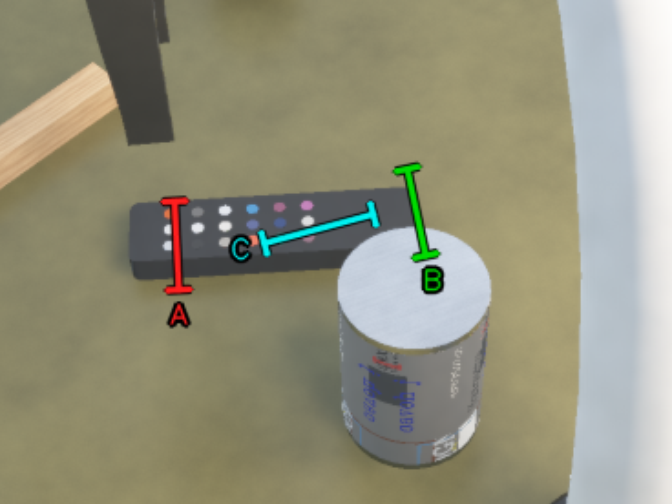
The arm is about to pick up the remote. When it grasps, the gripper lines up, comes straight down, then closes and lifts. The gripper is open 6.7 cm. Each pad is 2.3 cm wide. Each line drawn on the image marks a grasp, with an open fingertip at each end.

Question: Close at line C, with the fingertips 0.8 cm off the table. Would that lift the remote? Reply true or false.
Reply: false
